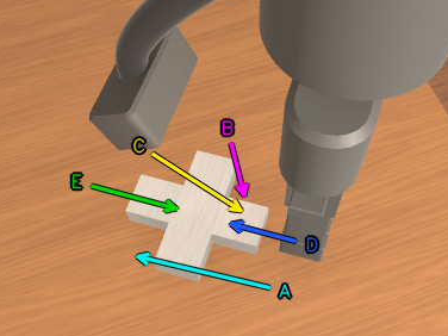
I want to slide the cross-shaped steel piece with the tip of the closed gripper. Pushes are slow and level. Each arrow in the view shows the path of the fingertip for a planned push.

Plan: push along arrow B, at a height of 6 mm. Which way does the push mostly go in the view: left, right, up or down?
down

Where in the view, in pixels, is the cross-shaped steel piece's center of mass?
(198, 214)

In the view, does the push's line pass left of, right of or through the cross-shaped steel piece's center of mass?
Right of it

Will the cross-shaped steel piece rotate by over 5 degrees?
Yes.
